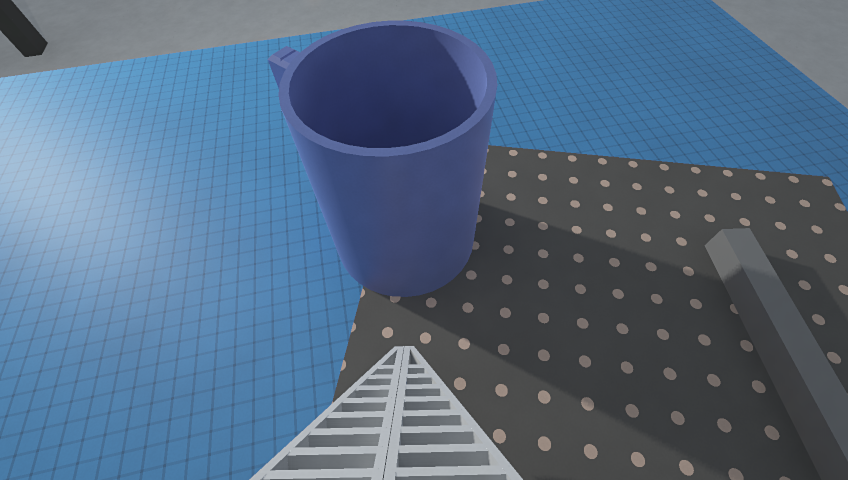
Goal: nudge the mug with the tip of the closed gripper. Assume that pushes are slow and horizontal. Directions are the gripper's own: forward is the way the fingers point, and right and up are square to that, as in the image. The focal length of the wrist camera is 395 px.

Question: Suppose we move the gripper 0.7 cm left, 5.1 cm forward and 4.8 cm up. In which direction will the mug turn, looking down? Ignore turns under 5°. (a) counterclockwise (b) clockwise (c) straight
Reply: c

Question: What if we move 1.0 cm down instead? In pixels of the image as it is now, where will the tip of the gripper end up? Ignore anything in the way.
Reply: (405, 382)
